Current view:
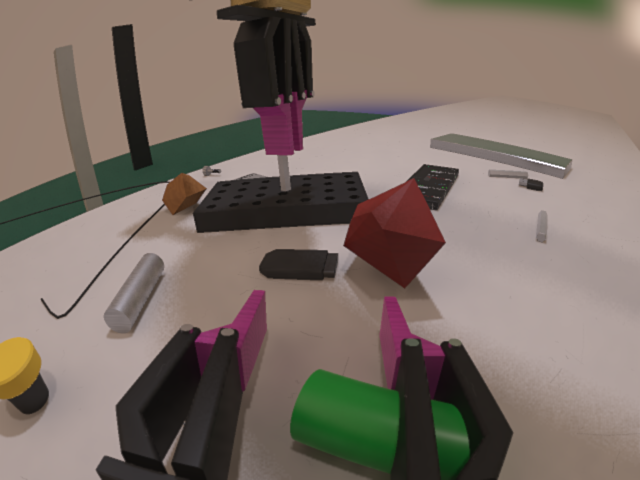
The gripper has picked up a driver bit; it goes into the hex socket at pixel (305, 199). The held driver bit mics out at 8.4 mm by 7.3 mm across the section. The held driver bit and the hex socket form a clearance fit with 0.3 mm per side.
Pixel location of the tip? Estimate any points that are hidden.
(286, 189)

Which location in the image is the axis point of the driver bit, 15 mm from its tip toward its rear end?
(284, 171)

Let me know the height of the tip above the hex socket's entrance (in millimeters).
9

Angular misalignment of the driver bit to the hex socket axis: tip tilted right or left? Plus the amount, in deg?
0°
